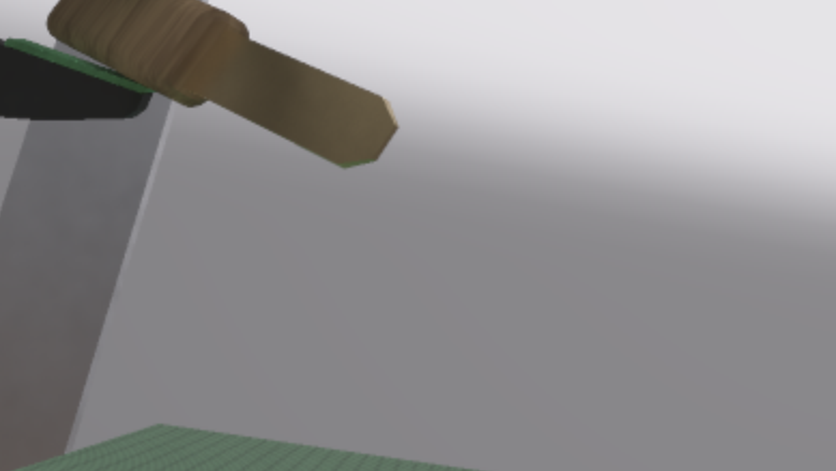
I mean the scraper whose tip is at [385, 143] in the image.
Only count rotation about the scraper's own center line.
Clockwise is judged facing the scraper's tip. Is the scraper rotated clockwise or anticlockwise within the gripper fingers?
clockwise

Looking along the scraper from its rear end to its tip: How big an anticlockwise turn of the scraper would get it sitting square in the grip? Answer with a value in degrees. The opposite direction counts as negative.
-13
